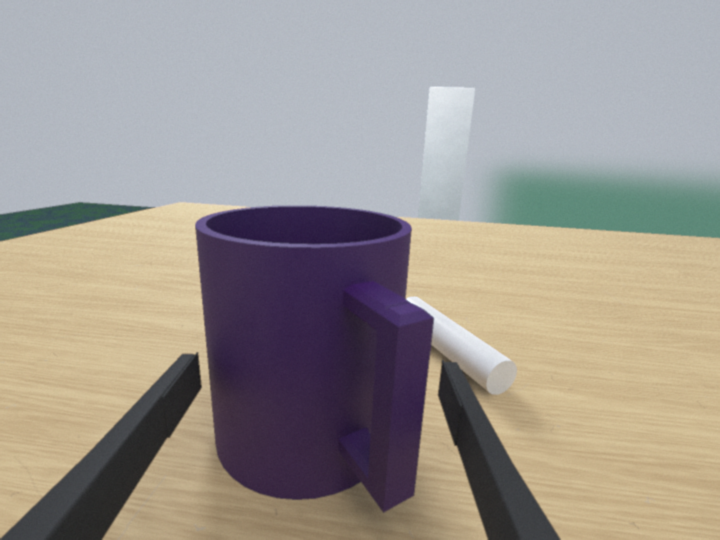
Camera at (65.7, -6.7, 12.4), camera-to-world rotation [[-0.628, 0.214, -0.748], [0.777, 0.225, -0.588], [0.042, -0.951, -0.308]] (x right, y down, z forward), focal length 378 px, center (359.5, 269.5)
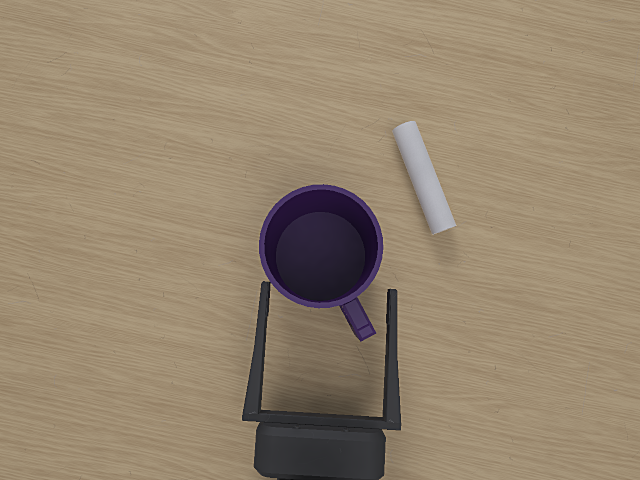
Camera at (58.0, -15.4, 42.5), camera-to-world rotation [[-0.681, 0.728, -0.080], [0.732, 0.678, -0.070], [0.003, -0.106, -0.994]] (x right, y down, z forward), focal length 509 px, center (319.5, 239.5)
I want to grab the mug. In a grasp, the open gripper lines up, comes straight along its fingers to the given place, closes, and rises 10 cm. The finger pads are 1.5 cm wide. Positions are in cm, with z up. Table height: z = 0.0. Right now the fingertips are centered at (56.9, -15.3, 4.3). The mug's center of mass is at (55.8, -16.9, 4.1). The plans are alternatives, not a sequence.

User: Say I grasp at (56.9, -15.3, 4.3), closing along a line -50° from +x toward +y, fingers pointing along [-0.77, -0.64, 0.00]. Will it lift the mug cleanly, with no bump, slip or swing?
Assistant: Yes.

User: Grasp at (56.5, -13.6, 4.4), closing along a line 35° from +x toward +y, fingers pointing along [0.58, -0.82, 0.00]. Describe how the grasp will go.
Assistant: A finger hits the mug on the way in.

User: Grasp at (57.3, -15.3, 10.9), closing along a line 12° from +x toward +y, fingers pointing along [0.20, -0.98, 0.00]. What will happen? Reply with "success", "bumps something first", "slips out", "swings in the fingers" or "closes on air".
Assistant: closes on air

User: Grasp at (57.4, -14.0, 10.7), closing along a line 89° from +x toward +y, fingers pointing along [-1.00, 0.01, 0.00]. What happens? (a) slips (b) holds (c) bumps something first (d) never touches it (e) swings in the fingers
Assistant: d

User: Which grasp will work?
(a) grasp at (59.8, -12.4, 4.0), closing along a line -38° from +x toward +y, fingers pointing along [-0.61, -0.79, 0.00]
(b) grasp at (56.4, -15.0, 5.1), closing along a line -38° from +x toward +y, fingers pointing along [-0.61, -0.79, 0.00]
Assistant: (b)
